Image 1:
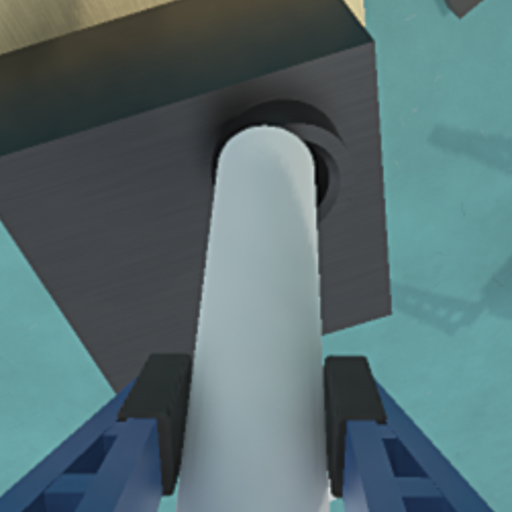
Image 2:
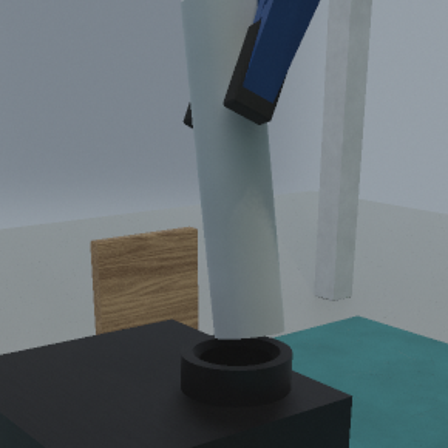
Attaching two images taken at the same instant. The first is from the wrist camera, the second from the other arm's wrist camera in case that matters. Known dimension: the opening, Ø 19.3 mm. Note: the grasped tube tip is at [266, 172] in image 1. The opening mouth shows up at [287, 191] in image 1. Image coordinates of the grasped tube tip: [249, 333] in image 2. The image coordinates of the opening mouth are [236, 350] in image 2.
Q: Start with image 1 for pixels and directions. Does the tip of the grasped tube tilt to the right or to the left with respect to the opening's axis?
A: Right
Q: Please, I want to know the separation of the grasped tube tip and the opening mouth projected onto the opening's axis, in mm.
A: 2.3 mm
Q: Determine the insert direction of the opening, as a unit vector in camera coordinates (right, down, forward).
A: [-0.22, -0.76, 0.61]
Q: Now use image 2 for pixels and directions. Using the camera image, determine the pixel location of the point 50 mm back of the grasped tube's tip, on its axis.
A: [231, 139]
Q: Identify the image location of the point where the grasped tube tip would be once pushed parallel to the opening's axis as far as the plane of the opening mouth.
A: [249, 341]
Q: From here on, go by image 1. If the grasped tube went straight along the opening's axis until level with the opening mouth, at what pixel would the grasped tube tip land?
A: [263, 166]
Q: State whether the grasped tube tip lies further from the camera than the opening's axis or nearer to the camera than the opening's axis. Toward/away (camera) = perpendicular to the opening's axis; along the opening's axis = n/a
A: Nearer
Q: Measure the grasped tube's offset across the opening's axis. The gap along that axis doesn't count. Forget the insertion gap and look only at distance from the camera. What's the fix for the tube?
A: Move it away from the camera.
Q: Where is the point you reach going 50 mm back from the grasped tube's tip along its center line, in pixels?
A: [258, 360]
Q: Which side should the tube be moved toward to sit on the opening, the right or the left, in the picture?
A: right
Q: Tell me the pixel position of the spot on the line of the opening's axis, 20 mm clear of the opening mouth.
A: [311, 250]
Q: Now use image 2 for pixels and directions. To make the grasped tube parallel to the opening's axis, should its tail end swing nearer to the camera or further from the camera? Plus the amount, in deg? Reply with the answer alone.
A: Nearer, 12 degrees
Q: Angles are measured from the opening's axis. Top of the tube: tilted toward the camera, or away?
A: Away
